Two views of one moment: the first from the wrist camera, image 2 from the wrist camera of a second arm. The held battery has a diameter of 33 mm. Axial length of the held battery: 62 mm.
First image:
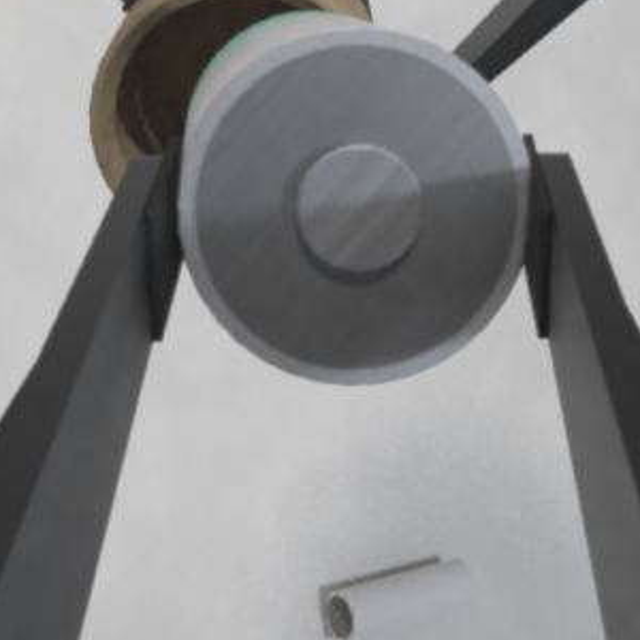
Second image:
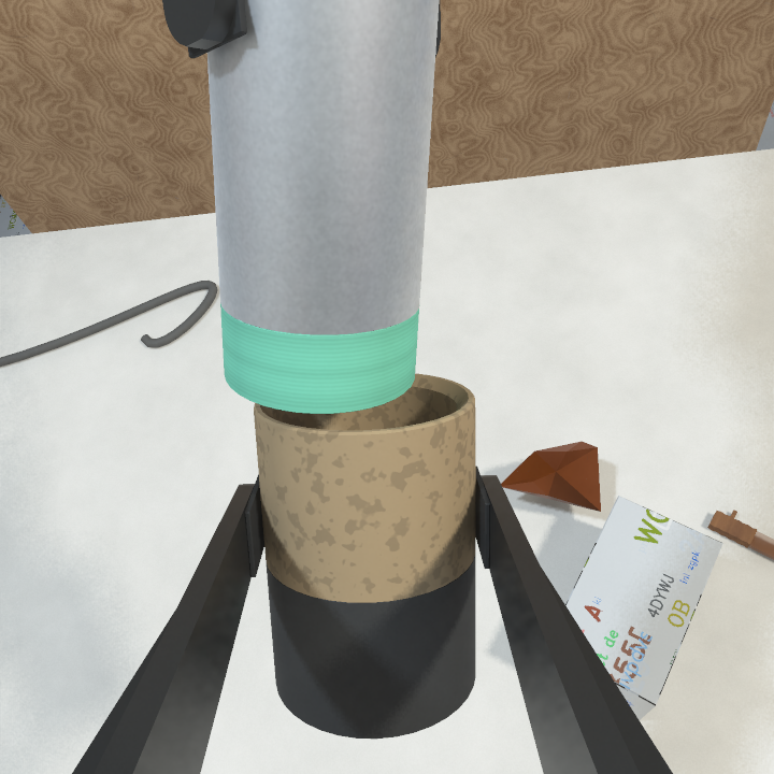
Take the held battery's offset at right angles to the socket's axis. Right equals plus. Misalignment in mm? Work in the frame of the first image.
10 mm
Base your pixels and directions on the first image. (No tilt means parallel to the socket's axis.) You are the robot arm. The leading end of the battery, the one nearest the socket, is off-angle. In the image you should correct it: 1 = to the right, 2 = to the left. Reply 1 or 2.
1
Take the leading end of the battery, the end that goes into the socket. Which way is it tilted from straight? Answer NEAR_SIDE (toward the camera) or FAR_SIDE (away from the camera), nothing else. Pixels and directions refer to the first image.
FAR_SIDE
